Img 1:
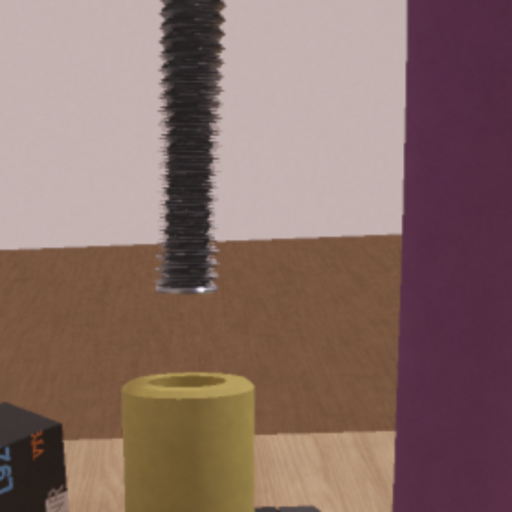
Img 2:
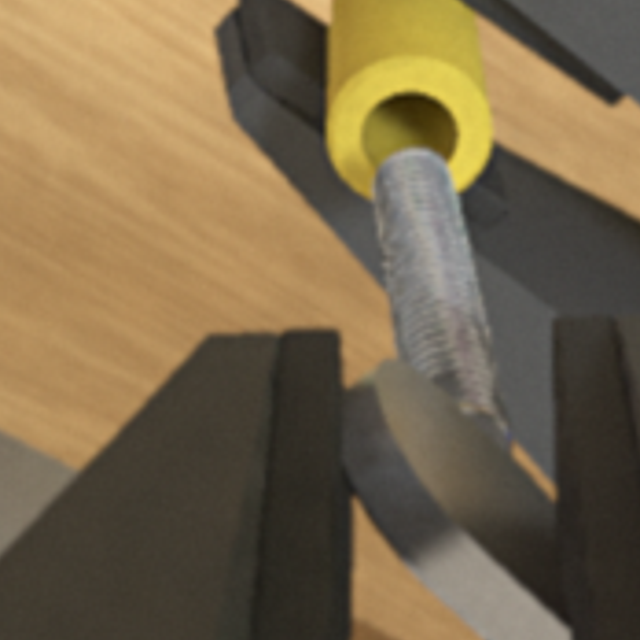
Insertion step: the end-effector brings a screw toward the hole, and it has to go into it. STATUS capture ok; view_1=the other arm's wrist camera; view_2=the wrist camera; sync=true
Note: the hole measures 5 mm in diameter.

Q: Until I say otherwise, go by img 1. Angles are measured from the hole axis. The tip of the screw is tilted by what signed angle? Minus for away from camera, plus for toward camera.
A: -2°

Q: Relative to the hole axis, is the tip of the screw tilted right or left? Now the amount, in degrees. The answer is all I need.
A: Left, 2 degrees

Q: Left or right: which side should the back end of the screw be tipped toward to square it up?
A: Left

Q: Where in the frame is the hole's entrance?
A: [187, 381]

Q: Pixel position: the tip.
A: [186, 291]

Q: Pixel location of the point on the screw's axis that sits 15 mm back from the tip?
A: [192, 33]

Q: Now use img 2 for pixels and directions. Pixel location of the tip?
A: [412, 184]

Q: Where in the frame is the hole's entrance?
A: [409, 136]

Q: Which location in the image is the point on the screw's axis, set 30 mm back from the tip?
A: [482, 560]

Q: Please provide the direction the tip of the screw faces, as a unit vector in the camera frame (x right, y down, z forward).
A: [-0.02, -0.44, 0.90]

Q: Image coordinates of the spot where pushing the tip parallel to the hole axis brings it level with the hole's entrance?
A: [409, 135]

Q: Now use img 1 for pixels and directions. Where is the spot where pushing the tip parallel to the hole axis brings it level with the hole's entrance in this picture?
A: [187, 381]
